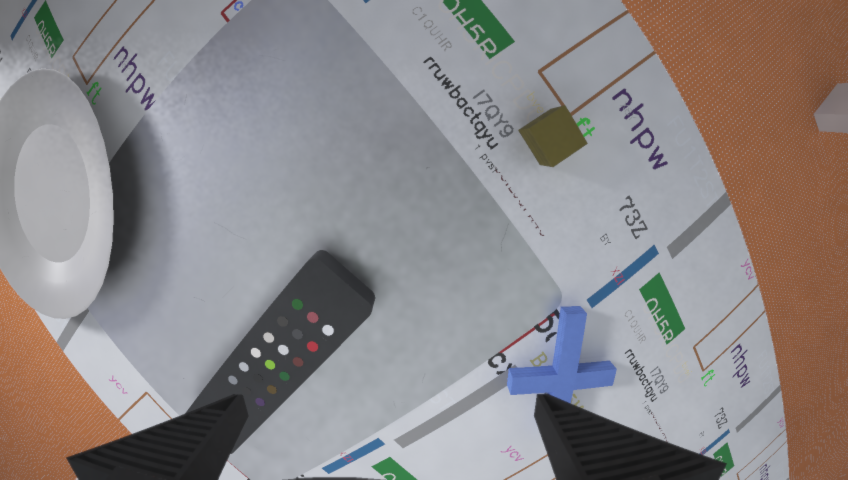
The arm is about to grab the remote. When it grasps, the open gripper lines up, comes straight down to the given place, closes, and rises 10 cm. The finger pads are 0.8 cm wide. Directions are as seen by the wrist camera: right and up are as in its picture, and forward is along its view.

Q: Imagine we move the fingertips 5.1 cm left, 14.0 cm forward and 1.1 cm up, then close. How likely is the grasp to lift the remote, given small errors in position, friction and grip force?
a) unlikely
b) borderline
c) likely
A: b

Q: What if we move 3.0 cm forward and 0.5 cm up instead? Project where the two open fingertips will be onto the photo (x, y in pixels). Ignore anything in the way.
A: [277, 360] and [512, 358]

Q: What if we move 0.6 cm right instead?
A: [265, 407] and [556, 403]

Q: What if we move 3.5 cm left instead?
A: [152, 390] and [409, 409]

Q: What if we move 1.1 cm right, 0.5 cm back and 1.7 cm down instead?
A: [280, 468] and [570, 461]
